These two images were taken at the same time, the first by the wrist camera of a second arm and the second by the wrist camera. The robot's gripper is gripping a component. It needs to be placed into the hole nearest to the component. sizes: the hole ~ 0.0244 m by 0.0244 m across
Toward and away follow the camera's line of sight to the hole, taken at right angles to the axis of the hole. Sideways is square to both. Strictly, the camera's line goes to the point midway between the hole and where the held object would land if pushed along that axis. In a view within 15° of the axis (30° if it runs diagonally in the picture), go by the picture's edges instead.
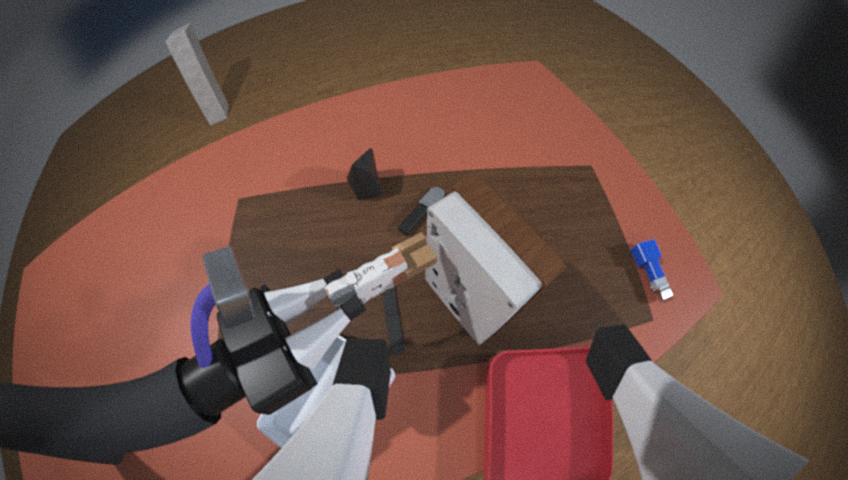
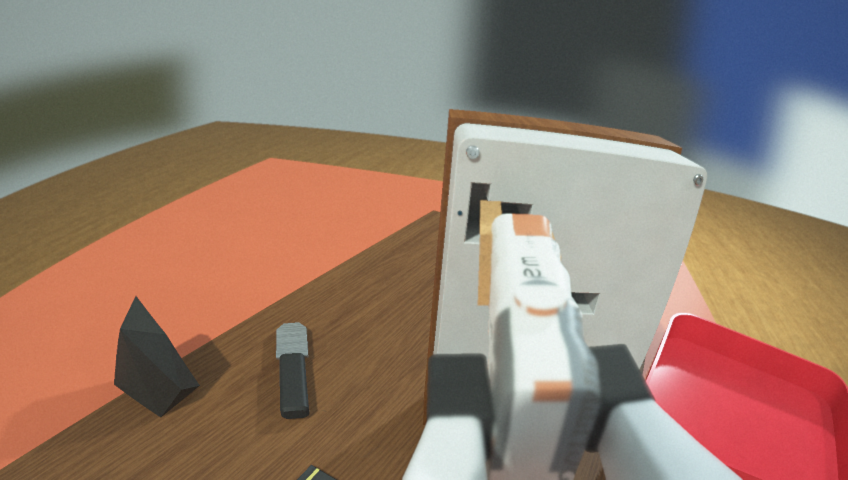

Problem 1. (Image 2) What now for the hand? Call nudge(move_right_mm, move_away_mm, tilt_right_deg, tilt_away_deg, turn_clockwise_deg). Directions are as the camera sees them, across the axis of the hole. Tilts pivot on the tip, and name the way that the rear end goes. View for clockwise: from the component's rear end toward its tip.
nudge(-2.6, -2.0, 5, 3, 5)
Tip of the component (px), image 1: (429, 249)
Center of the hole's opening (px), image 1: (439, 238)
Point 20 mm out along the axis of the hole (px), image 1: (421, 250)
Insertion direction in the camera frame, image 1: [0.80, -0.53, 0.28]
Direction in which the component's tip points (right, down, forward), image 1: [0.86, -0.45, 0.24]
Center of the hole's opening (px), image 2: (499, 215)
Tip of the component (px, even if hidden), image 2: (513, 232)
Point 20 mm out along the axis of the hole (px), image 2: (507, 238)
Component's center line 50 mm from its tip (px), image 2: (524, 312)
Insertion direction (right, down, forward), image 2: [0.01, -0.42, 0.91]
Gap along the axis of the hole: 13.1 mm
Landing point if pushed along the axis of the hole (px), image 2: (507, 217)
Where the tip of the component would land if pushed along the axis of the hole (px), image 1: (441, 241)
